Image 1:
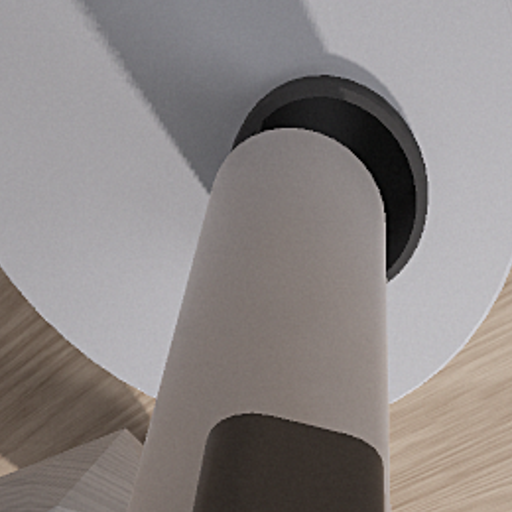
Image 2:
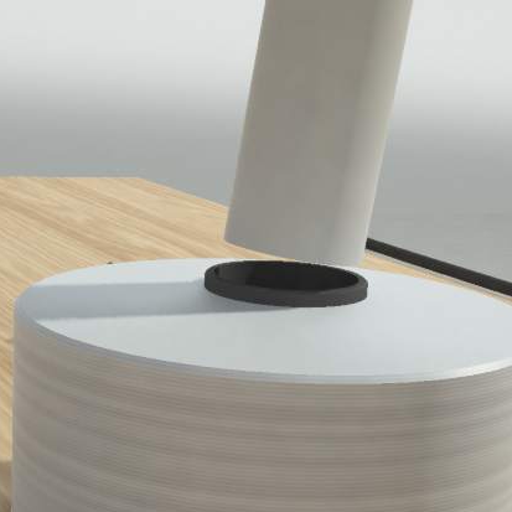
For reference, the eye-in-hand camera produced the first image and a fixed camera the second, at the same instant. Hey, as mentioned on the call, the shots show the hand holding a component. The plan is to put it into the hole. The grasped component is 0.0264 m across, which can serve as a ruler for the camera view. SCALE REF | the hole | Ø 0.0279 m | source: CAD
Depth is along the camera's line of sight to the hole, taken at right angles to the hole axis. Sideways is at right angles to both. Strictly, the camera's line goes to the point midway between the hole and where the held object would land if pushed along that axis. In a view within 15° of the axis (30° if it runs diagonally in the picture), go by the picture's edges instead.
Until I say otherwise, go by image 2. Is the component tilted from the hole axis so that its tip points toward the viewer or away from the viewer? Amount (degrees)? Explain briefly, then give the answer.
If it were straight, the component would be seen about 80° from end-on
It's seen about 84° from end-on
Its back end leans 84 - 80 = 4° away from the viewer, so its tip points toward the viewer
Answer: Toward, 4°

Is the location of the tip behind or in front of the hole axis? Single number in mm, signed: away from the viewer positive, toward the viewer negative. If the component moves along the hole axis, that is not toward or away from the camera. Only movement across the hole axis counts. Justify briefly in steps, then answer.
Image 2: tip at (292, 251), hole at (286, 274)
Image 1: tip at (298, 225), hole at (327, 204)
Let g be the gap along the axis, d the offset away from image 2's camera, and s the offset to the right in image 2
s ≈ 0.8 mm
In image 2 it looks 4.5 mm out along the axis: 0.98 g + 0.19 d = 4.5
In image 1 it looks -3.2 mm across the axis (right is positive): 0.92 d + 0.38 s = -3.2
Solving: g = 5.3 mm, d = -3.8 mm
Answer: -3.8

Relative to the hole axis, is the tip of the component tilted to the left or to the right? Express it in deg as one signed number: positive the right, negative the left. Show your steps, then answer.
Tip at (292, 251)
30 mm back along its center line: (322, 91)
If it were straight, that would be at (303, 89)
The difference has a component of 19.6 px to the right
At about 5.46 px/mm, that's 19.6 / 5.46 = 3.6 mm
Its back end leans asin(3.6 / 30) = 7° that way, so its tip points to the left
Answer: -7
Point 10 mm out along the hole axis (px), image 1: (319, 232)
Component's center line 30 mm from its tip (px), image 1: (283, 355)
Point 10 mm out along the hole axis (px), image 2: (290, 223)
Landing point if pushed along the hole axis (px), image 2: (290, 279)
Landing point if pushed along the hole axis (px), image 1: (303, 210)

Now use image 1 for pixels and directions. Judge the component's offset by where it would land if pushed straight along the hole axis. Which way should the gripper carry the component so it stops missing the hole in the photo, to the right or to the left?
It should carry it to the right.
